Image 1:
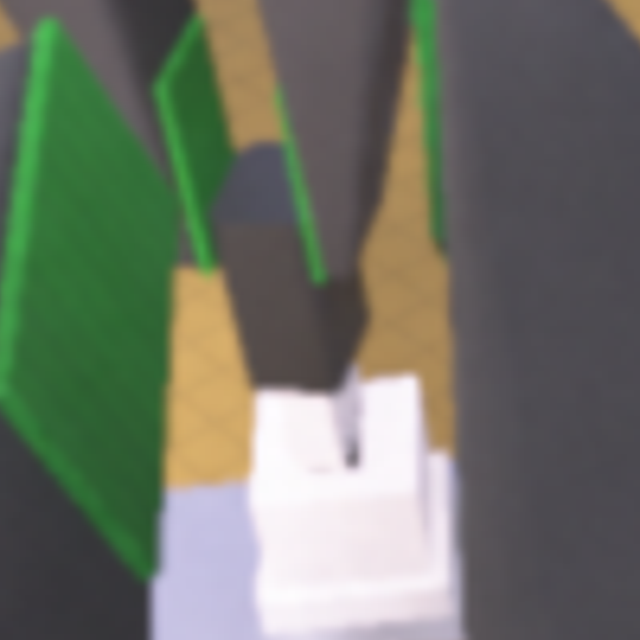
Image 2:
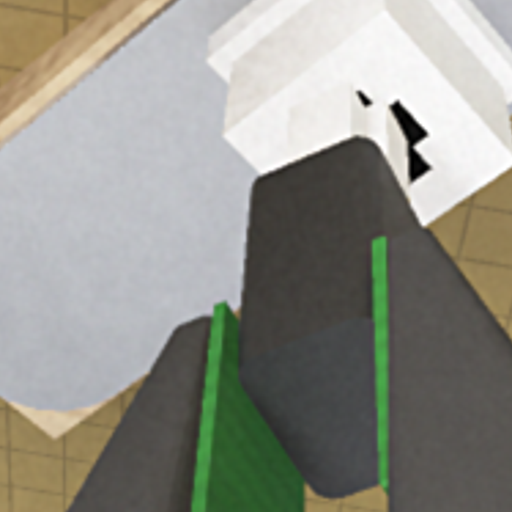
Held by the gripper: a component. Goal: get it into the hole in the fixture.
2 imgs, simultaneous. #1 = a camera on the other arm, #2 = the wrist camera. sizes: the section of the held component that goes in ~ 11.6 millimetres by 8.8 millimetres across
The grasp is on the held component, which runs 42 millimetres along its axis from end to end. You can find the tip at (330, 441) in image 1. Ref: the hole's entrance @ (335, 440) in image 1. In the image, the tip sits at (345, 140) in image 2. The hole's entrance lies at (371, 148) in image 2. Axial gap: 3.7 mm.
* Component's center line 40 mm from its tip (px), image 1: (275, 194)
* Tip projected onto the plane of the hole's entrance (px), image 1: (335, 461)
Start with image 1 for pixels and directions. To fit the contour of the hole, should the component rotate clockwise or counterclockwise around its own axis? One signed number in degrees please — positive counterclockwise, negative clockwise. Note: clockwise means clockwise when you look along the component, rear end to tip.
14.2
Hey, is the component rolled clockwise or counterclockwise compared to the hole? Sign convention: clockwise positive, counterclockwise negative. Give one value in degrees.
14.2
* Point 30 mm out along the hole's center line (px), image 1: (296, 263)
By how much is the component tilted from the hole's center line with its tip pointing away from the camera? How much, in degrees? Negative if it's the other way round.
0.0
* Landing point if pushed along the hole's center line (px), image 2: (344, 122)
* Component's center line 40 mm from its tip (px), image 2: (347, 398)
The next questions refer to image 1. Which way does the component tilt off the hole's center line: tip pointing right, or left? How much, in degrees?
0.0 degrees
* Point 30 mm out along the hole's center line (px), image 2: (376, 324)
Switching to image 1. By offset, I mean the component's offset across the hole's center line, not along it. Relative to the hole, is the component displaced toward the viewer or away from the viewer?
Toward the viewer
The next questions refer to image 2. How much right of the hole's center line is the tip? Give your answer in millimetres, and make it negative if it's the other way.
-2.6
